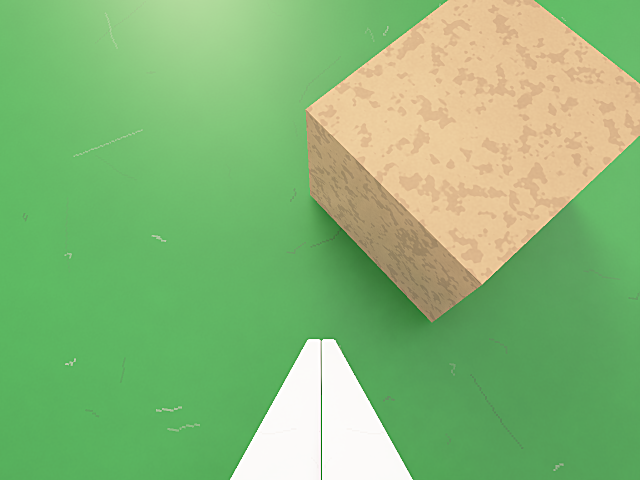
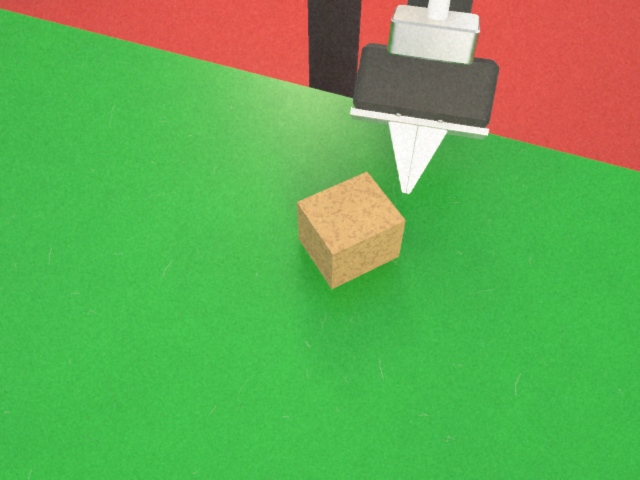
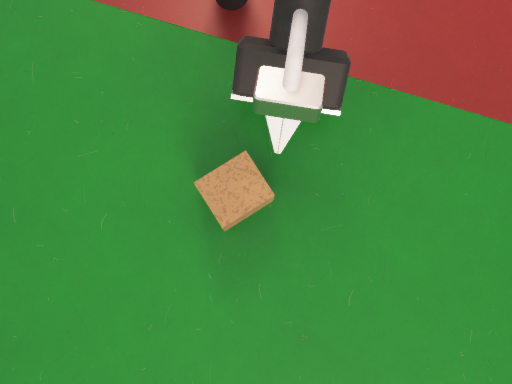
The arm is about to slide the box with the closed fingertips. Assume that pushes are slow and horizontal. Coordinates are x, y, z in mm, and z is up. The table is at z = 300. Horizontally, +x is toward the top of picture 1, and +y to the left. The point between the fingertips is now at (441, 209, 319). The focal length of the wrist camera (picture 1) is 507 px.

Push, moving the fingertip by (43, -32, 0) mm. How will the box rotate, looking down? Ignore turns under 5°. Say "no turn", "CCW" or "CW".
no turn
